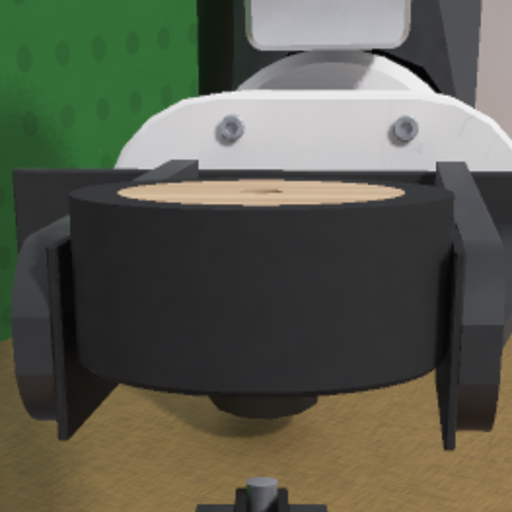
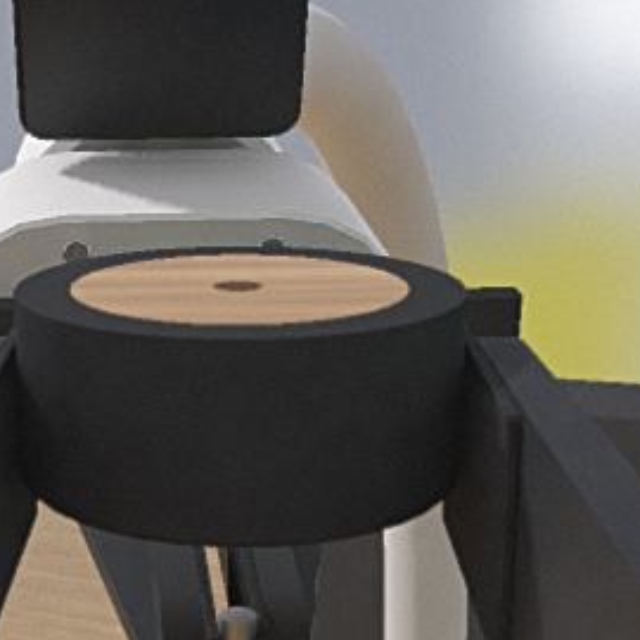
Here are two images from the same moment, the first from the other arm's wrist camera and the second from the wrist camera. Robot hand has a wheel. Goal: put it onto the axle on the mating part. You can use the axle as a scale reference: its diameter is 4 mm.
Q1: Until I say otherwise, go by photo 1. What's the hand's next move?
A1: It's lined up and straight, so slide it straight on.
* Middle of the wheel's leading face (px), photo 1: (261, 356)
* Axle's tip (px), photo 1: (261, 481)
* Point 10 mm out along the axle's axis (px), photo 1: (261, 402)
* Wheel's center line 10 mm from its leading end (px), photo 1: (261, 271)
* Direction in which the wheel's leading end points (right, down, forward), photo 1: [0.00, 0.93, 0.37]
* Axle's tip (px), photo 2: (237, 614)
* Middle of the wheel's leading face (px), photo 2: (237, 471)
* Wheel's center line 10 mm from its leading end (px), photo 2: (238, 375)
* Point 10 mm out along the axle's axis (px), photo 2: (237, 523)
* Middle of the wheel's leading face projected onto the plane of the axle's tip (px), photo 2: (237, 614)
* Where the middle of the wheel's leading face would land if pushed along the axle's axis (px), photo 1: (261, 481)

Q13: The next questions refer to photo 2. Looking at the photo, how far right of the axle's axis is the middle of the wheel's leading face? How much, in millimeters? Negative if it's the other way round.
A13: 0.0

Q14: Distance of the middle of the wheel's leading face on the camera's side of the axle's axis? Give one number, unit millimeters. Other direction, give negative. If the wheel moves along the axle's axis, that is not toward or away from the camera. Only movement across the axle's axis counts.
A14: 0.0
